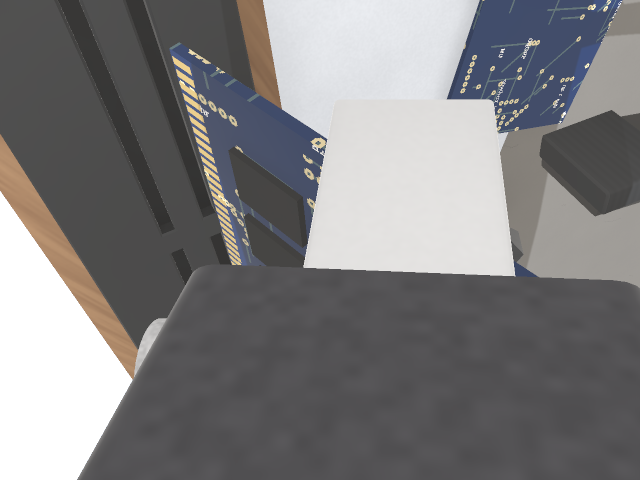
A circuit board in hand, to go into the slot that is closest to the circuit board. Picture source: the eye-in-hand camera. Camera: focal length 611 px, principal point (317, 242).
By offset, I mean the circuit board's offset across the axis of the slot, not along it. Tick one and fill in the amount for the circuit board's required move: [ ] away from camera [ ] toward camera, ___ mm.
Toward camera, 2.4 mm

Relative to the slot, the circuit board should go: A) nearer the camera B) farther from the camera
A

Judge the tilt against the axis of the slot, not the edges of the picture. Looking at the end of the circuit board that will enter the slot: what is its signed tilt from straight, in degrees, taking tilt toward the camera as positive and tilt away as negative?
8°

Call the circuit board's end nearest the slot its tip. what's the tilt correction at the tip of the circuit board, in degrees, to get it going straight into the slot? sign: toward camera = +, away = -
-8°

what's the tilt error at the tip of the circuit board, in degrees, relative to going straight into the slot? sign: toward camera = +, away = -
+8°

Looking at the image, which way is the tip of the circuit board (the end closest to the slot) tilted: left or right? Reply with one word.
left

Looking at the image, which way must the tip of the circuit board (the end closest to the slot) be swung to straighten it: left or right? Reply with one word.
right

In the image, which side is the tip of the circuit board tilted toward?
Left
